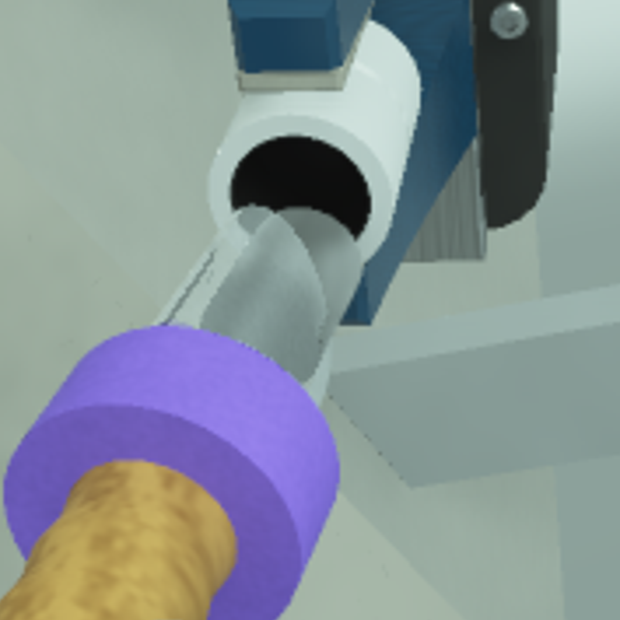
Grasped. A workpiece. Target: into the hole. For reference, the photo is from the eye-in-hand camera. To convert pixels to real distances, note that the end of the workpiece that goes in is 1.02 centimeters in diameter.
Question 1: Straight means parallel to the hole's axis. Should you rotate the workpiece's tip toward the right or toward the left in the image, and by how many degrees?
Toward the left, 6.6°
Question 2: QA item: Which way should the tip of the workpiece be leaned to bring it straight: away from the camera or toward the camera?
The tip should be leaned 2.6° away from the camera.
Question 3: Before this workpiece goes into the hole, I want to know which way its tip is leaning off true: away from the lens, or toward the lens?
Toward the lens
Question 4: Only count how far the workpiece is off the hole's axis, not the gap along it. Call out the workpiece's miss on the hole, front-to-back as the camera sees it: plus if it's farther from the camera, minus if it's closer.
+5 mm
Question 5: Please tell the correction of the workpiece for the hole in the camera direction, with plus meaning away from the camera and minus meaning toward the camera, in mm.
-5 mm
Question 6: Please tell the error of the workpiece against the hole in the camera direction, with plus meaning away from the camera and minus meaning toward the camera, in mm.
+5 mm
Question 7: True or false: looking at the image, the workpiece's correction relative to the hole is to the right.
False
